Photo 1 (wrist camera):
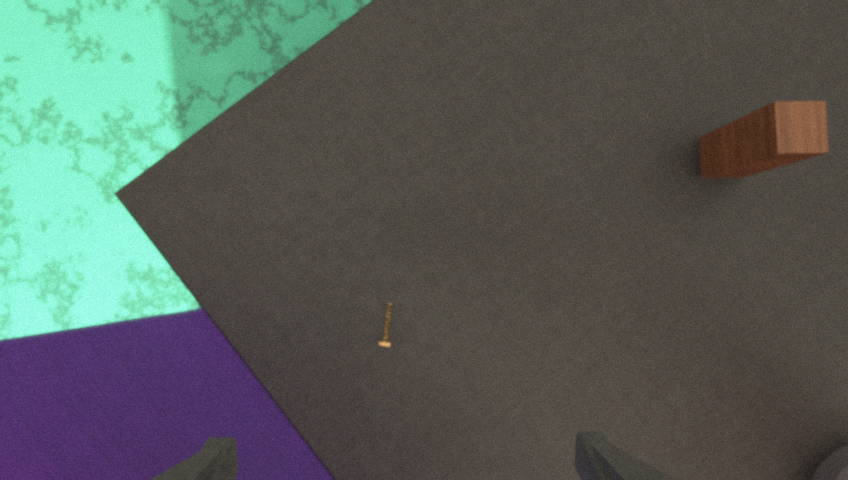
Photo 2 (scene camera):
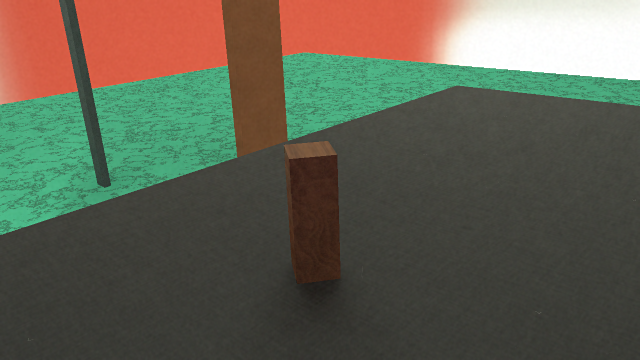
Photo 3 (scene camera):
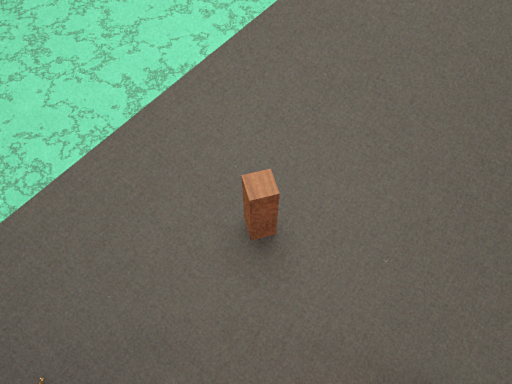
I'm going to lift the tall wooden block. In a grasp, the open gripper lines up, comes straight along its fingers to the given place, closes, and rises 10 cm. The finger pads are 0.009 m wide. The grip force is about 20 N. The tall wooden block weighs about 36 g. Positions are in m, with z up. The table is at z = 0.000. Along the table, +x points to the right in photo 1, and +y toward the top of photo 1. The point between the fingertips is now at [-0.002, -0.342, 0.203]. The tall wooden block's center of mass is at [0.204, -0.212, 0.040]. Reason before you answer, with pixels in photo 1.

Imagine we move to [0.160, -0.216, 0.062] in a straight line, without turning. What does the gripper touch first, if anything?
Path of the gripper's tip: [407, 452] to [701, 143]
Height above the table: 0.203 m to 0.062 m
After 0.220 m, a finger hits the tall wooden block at [778, 153].
Answer: The tall wooden block
